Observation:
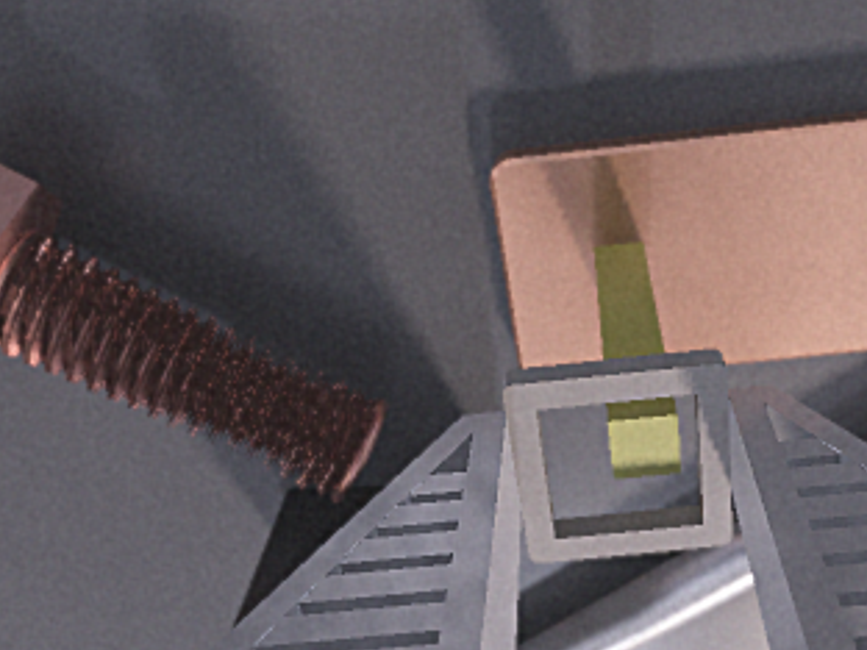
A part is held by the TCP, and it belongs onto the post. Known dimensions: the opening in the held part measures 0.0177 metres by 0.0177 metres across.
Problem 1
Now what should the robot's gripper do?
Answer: It's lined up and straight, so push it straight on.

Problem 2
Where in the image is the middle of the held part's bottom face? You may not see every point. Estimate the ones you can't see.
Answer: [621, 450]

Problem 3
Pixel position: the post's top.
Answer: [644, 448]

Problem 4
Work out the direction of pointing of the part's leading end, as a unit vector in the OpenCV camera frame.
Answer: [-0.03, -0.56, 0.83]

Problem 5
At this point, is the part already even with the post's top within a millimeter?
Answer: Yes

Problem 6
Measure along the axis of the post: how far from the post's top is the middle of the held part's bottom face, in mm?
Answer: 0.2 mm

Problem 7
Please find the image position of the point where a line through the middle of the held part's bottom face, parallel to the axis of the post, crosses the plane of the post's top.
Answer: [620, 449]

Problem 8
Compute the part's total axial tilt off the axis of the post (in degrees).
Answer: 0.3
